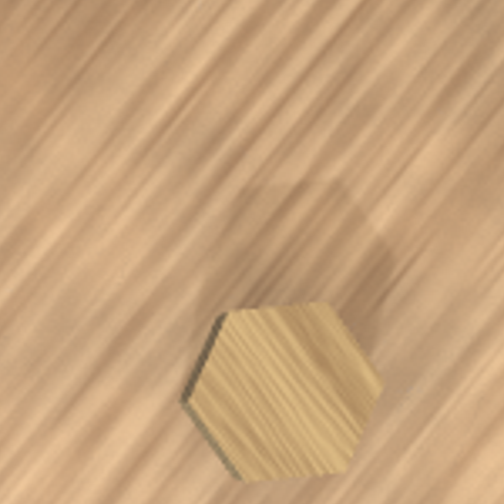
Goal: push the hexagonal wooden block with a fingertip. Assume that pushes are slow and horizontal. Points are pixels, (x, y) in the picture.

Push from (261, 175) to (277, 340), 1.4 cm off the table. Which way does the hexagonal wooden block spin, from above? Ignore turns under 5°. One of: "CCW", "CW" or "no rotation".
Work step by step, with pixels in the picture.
In the picture, it goes mostly down.
The center of mass is at (279, 392).
The push's line passes through the center of mass.
Pushing down, through the center of mass, slides it with almost no turn.
Answer: no rotation
